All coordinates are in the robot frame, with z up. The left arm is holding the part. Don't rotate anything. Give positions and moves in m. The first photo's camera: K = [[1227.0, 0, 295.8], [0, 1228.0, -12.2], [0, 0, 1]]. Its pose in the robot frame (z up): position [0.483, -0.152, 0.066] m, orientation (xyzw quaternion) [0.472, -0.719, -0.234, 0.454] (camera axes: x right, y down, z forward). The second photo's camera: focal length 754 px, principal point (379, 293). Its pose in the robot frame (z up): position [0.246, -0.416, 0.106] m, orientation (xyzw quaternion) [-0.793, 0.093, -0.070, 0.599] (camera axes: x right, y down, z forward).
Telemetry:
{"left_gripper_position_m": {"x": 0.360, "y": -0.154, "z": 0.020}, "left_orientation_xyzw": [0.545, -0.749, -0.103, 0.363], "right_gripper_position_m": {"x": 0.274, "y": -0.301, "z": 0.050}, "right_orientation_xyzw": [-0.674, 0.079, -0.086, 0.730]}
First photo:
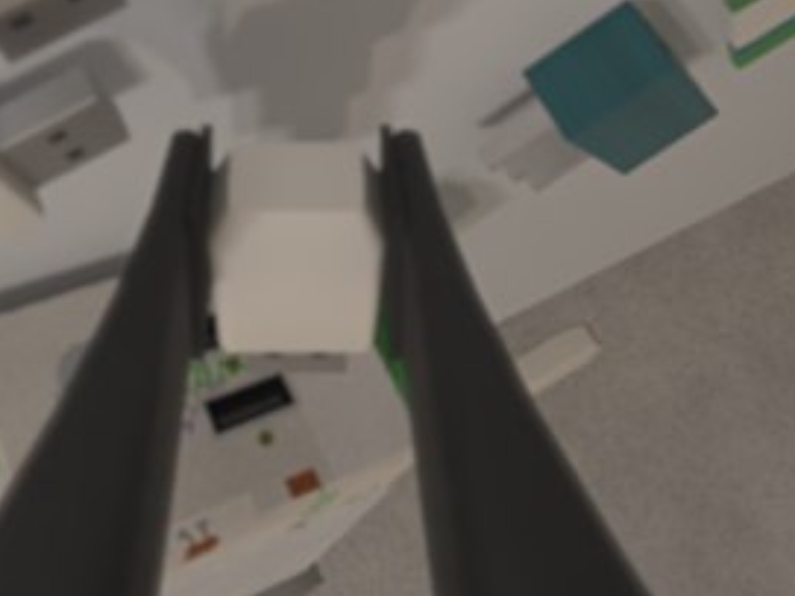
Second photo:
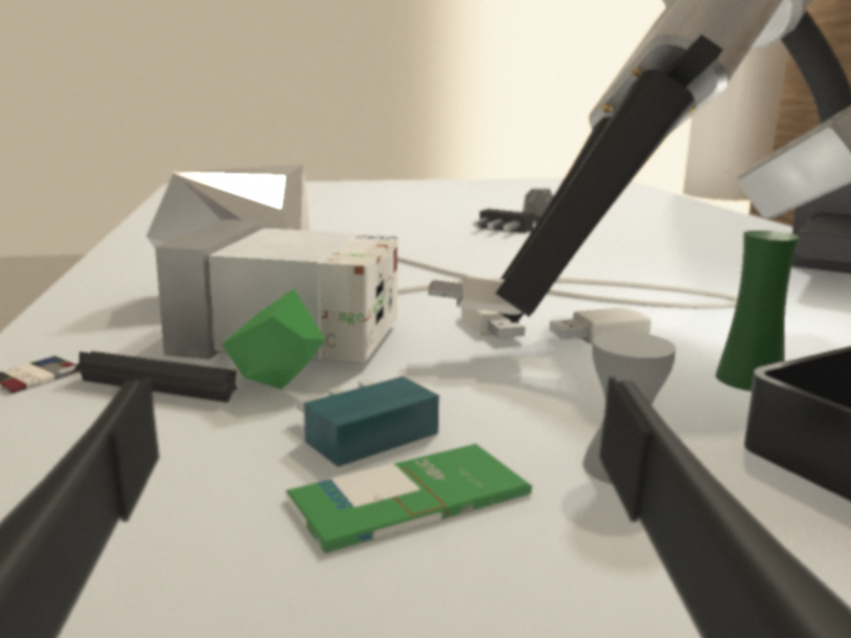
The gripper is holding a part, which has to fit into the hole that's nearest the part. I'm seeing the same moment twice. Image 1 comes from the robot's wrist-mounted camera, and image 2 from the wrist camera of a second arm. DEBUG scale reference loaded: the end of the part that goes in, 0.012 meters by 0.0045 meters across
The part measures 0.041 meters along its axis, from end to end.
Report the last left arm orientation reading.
[0.545, -0.749, -0.103, 0.363]
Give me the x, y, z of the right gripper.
{"x": 0.274, "y": -0.301, "z": 0.050}
